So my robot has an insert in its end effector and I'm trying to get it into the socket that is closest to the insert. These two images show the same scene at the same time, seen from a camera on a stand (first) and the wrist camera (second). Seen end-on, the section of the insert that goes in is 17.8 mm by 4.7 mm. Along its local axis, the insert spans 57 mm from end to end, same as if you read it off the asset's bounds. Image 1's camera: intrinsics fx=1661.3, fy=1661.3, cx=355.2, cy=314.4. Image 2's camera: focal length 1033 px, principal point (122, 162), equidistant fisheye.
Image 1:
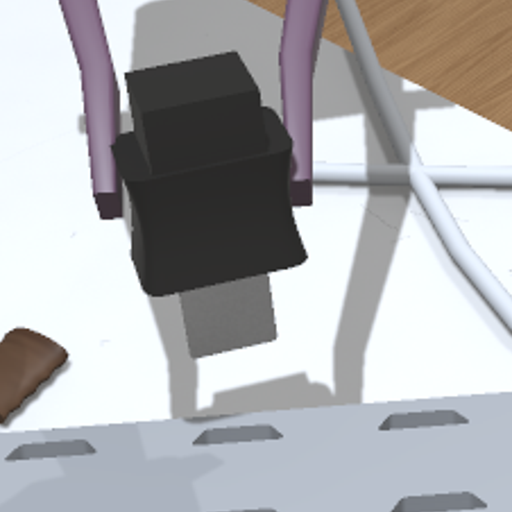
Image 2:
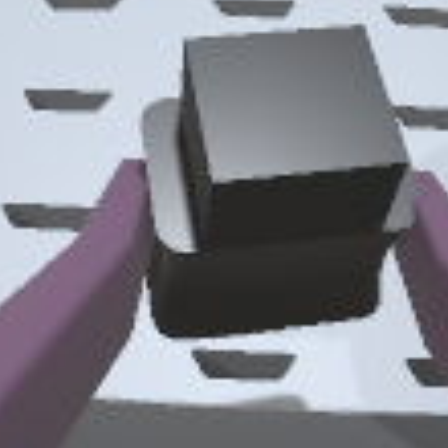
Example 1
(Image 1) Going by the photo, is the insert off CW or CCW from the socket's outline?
It's off 11.8° CCW.
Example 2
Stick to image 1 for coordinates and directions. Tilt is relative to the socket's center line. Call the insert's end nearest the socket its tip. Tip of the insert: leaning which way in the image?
Right
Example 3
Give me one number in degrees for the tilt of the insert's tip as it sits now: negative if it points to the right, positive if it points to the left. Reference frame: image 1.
-2.5°
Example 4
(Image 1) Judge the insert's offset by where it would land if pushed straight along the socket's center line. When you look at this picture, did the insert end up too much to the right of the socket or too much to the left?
right
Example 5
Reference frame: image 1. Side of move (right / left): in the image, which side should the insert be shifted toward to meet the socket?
Left
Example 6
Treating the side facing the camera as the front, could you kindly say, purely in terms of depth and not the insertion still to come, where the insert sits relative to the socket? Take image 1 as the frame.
Behind it
